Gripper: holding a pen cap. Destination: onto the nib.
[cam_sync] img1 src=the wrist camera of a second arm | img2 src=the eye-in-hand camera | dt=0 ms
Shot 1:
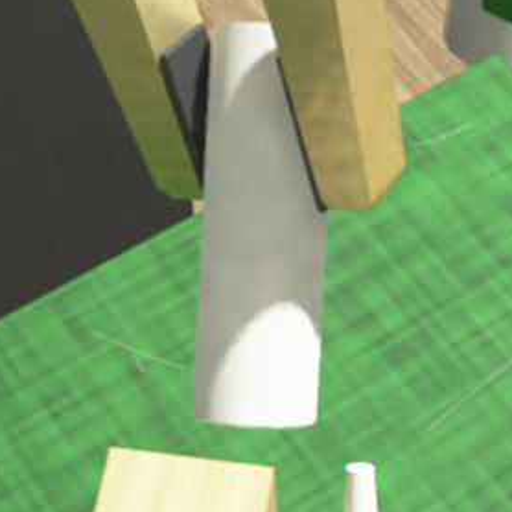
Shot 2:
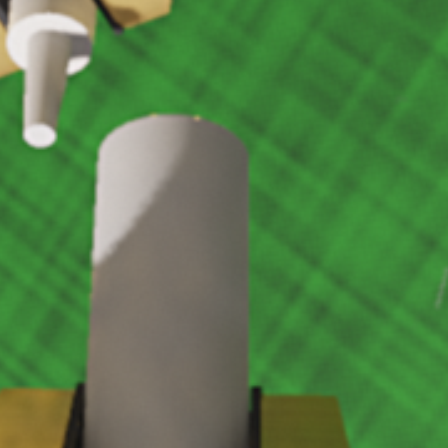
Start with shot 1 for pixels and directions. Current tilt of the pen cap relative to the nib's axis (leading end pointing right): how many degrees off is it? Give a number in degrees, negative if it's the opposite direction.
-4

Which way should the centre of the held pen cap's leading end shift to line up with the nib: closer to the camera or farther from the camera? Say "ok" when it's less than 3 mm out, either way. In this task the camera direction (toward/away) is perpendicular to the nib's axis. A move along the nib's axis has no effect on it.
closer

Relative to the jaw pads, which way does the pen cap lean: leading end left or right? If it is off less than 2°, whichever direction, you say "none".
none

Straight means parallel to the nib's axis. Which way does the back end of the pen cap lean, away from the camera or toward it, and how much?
Away from the camera, 7 degrees.

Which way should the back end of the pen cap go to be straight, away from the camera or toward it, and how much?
Toward the camera, 7 degrees.
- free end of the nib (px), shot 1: (360, 467)
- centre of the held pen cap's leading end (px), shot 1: (253, 420)
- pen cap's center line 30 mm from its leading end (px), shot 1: (271, 104)
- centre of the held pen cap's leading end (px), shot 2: (174, 156)
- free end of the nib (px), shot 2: (39, 135)
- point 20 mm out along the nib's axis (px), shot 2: (17, 330)
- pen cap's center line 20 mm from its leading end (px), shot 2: (167, 381)
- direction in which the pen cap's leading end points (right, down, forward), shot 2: [0.03, -0.79, 0.62]
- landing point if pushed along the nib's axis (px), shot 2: (175, 125)
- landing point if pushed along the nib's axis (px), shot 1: (254, 455)
